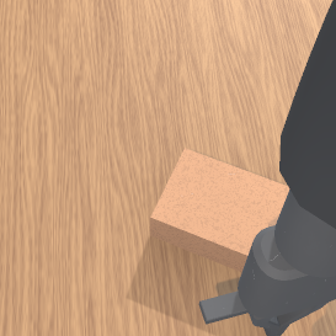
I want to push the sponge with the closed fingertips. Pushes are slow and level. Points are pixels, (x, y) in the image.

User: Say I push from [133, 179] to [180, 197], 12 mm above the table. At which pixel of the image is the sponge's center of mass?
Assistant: [230, 215]

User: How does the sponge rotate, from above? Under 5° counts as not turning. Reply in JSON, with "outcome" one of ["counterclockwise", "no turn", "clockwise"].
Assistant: {"outcome": "no turn"}
